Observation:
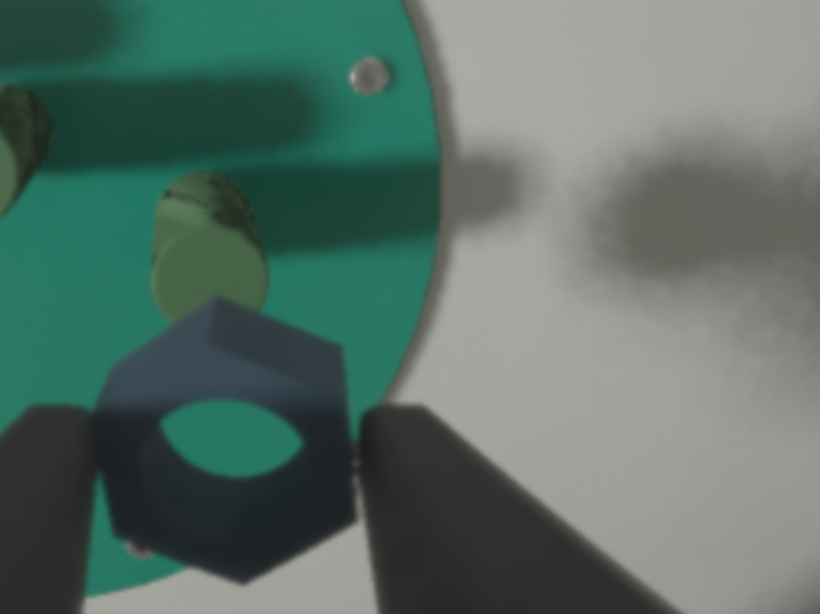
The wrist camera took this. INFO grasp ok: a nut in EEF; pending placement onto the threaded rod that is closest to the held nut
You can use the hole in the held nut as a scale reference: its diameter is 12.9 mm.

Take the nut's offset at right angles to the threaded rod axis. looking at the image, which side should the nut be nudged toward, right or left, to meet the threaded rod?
left
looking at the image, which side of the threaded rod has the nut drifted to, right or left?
right
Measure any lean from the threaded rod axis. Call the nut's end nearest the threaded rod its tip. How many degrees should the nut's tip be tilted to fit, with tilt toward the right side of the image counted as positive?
-8°
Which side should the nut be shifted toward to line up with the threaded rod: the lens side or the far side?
the lens side
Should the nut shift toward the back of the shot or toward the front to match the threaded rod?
Toward the front
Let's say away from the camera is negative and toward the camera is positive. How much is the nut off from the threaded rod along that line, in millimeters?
-7.0 mm
